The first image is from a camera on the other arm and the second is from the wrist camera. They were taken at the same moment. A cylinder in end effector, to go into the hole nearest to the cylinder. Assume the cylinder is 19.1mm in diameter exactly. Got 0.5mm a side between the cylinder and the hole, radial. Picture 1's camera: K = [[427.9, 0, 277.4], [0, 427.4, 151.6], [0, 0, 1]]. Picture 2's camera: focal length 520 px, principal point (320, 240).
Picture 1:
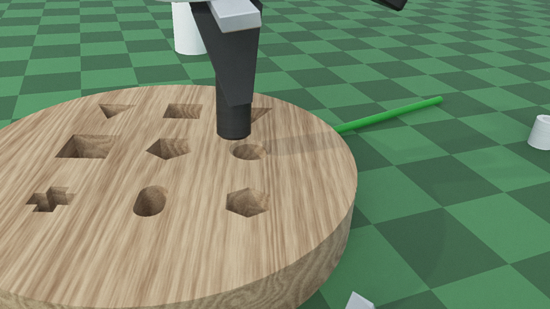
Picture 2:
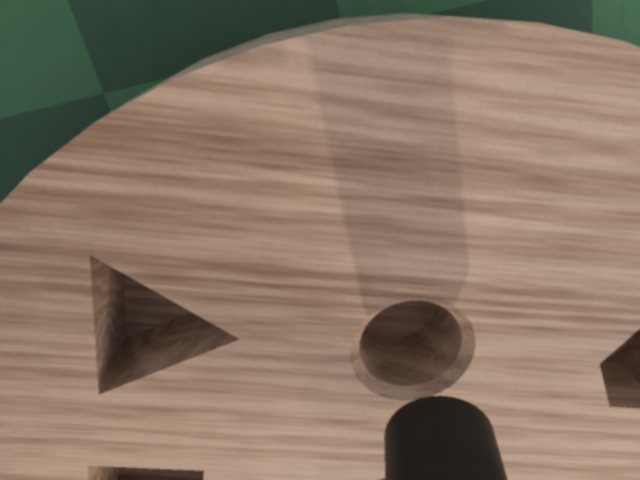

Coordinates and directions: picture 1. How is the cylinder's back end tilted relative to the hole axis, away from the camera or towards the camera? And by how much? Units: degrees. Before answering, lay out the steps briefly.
If it were straight, the cylinder would be seen about 62° from end-on
It's seen about 71° from end-on
Its back end leans 71 - 62 = 9° away from the camera, so its tip points towards the camera
Answer: away, 9°

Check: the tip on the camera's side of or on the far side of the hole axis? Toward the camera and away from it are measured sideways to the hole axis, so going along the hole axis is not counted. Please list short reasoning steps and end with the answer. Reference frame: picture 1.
Picture 1: tip at (233, 135), hole at (250, 149)
Picture 2: tip at (437, 430), hole at (412, 351)
Let g be the gap along the axis, d the offset away from picture 1's camera, and s the offset to the right in picture 1
s ≈ -9.2 mm
In picture 1 it looks 7.4 mm out along the axis: 0.87 g + 0.5 d + 0.01 s = 7.4
In picture 2 it looks -0.6 mm across the axis (right is positive): -0.9 d + 0.43 s = -0.6
Solving: g = 10.8 mm, d = -3.7 mm
Answer: camera's side
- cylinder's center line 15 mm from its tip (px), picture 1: (233, 109)
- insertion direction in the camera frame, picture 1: [-0.05, 0.86, 0.50]
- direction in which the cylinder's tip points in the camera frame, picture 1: [-0.03, 0.93, 0.37]
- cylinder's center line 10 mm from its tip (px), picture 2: (444, 475)
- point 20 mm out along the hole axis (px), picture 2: (440, 429)
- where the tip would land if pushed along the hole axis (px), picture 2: (423, 389)
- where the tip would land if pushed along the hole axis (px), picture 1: (234, 152)

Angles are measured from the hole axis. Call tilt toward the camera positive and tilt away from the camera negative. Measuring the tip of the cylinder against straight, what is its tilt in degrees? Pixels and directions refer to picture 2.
-3°
